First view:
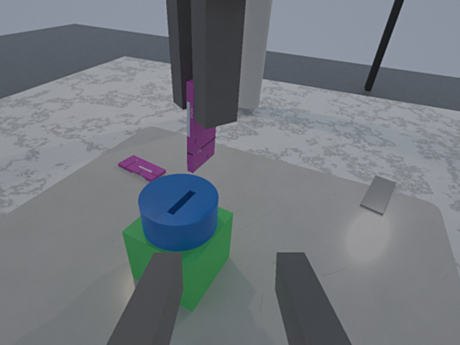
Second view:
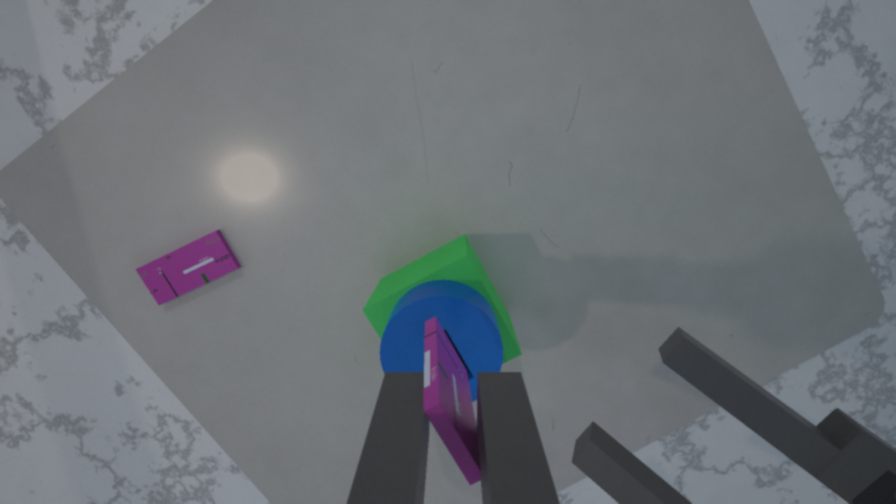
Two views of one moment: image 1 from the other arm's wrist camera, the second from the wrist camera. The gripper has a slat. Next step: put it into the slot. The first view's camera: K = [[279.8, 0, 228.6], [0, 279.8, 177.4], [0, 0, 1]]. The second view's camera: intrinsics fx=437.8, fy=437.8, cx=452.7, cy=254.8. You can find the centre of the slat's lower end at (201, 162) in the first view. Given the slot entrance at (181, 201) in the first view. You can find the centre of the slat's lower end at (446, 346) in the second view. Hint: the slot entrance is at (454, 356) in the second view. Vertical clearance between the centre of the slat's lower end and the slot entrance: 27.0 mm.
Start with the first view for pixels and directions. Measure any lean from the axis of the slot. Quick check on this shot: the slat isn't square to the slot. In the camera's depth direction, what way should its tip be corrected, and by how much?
Toward the camera, 3.4°
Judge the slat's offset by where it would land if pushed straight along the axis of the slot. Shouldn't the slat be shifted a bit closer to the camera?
Yes
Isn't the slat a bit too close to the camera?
No
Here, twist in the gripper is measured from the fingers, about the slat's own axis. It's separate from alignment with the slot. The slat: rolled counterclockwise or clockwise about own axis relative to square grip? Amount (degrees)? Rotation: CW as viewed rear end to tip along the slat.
counterclockwise, 27.6°
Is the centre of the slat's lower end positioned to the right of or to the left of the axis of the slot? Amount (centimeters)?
right, 1.44 cm
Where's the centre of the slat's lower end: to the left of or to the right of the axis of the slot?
right
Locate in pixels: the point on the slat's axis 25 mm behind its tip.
(202, 131)
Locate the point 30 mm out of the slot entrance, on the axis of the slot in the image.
(180, 168)
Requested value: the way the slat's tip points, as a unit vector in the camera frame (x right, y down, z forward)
[-0.09, 0.77, 0.64]
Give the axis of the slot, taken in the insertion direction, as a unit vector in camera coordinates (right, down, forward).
[-0.06, 0.80, 0.59]
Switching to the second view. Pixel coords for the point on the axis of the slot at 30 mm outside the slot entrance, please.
(454, 389)
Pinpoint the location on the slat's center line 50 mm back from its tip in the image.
(452, 420)
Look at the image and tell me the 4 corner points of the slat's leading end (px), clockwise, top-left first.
(424, 321), (435, 316), (466, 370), (456, 375)
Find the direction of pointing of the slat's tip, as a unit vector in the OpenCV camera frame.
[-0.06, -0.24, 0.97]
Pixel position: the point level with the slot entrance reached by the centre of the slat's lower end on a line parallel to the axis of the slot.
(447, 321)
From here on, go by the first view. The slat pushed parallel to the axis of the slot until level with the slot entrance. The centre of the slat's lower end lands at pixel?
(201, 191)
